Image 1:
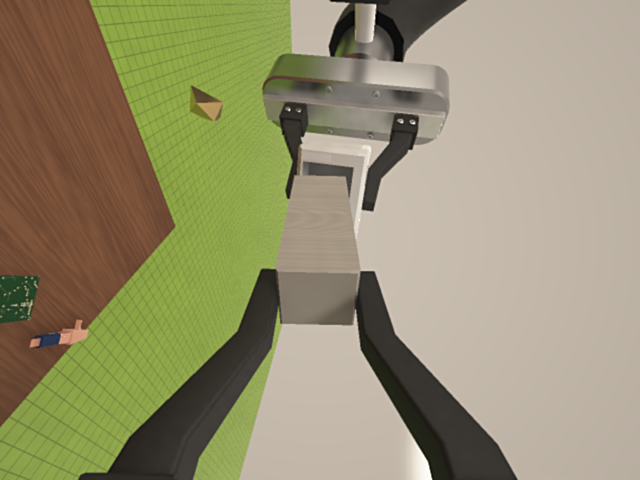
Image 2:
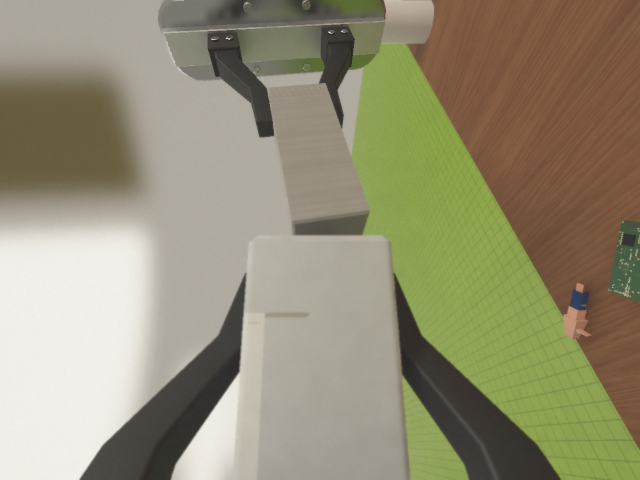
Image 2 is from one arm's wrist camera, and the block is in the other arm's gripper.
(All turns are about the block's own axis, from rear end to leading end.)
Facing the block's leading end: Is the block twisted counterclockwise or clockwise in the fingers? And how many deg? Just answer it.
0 degrees
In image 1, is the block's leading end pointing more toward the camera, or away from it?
Away
